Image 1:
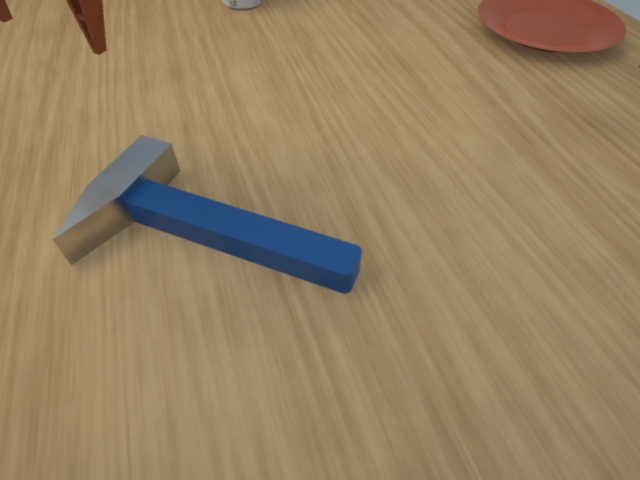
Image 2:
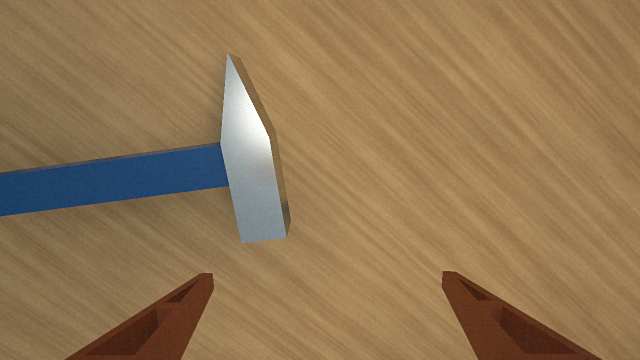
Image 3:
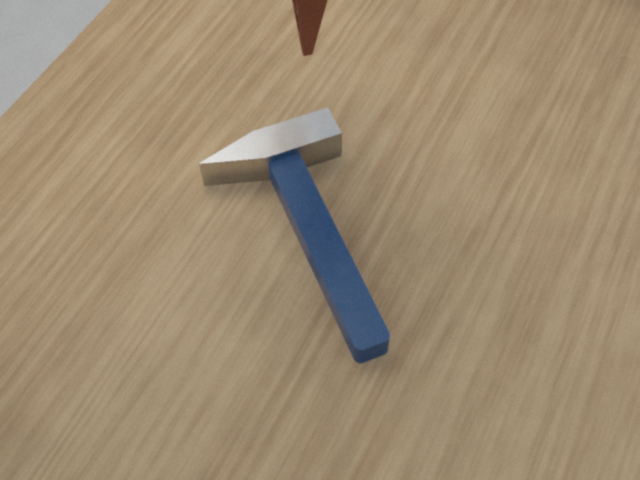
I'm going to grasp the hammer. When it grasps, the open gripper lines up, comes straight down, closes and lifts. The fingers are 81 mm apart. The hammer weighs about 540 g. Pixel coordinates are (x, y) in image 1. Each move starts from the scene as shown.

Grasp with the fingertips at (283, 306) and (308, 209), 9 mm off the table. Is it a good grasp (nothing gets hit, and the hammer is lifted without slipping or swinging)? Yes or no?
No

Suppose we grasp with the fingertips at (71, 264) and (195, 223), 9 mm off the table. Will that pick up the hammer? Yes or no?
No
